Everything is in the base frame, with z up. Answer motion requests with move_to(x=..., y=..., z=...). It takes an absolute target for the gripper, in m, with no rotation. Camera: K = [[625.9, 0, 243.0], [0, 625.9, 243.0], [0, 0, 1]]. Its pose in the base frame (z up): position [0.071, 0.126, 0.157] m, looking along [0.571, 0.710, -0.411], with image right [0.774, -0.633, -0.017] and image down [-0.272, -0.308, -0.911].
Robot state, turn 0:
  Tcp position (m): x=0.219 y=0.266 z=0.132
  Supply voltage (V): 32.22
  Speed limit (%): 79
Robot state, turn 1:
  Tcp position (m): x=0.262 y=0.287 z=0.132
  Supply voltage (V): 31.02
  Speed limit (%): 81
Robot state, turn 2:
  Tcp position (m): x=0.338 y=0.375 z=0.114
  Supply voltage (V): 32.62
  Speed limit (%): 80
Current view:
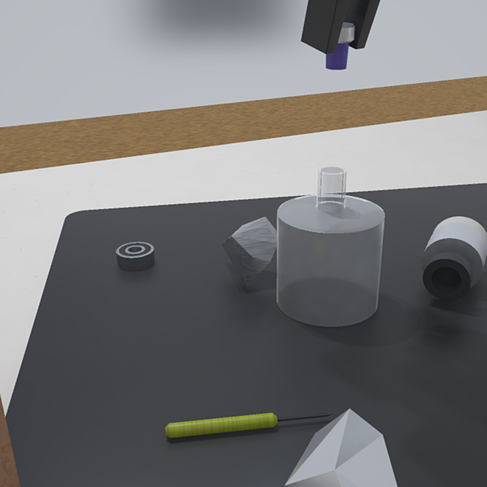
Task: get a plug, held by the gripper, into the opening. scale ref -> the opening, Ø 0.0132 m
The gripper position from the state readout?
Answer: x=0.338 y=0.375 z=0.114
